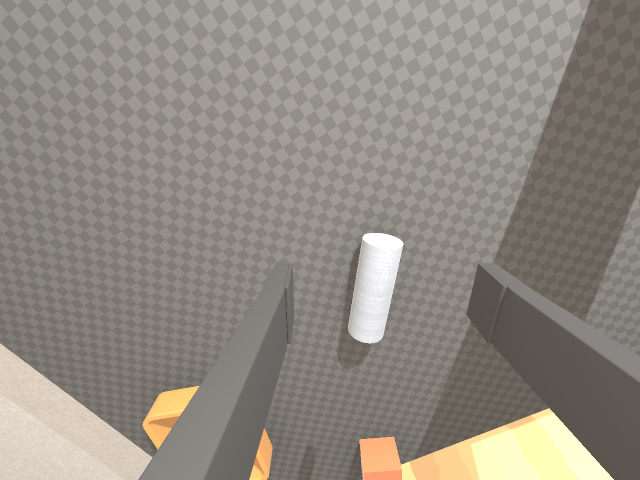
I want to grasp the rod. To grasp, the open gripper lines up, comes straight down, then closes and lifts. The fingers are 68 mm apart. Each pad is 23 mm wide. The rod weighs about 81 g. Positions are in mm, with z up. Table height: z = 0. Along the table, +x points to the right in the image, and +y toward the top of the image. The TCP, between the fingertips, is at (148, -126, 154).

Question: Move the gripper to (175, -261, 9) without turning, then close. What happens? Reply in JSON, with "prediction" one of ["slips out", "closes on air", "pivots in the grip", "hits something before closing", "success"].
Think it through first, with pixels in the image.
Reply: Open fingertips: (335, 328) and (402, 327)
Their height above the table: 9 mm
Way in: clear.
The fingers overlap it by 26 mm from their tips.
Width at the pads: 34 mm
Once gripped, the pads press on it head-on.
Weight: about 81 g
Center of mass: (373, 288), 46 mm horizontally from the middle of where it's gripped
The pads can hold that.
Answer: {"prediction": "success"}
